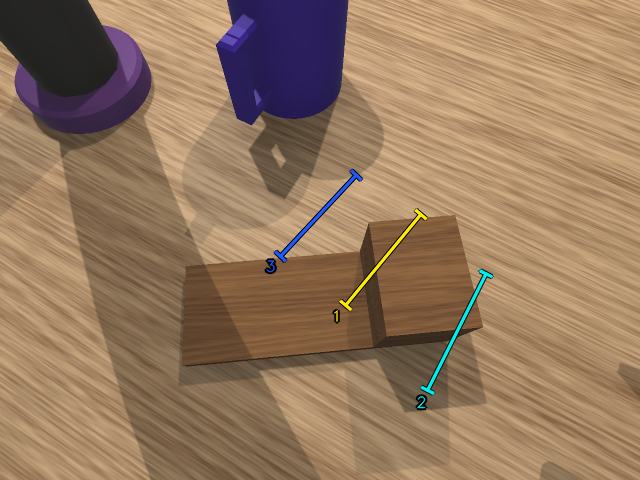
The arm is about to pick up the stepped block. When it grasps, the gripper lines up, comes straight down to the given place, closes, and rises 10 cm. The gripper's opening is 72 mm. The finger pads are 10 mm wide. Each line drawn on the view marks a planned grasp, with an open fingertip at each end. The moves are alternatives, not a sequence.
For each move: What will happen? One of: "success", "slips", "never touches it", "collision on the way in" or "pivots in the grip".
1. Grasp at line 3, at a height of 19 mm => never touches it
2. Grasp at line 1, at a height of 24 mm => slips
